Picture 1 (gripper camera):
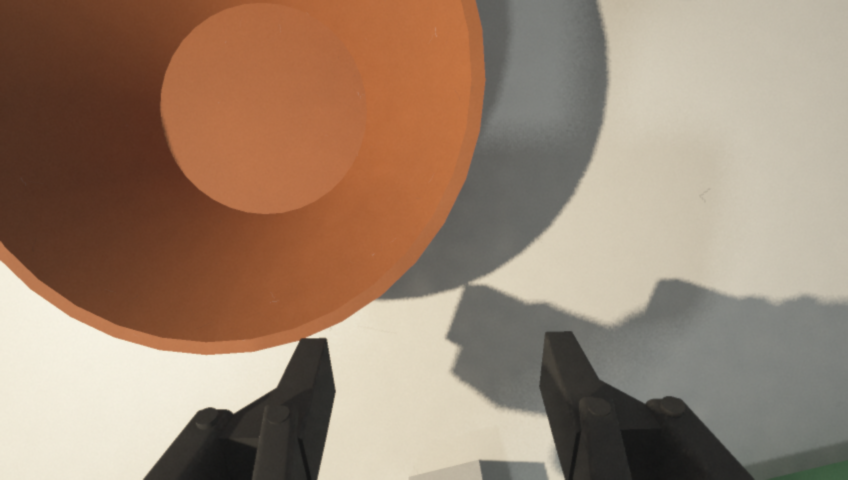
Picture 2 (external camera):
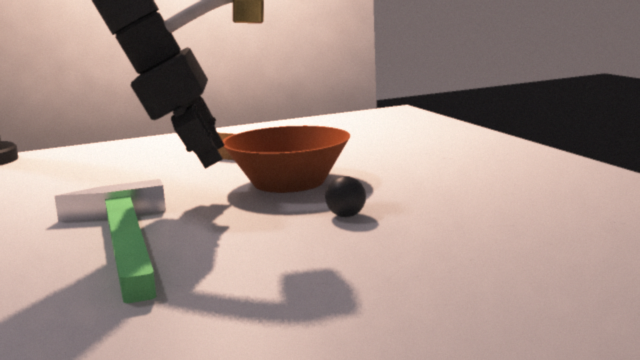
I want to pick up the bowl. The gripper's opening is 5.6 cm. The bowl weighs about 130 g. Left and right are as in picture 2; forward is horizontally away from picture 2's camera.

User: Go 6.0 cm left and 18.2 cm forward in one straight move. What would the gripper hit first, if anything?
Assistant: Nothing
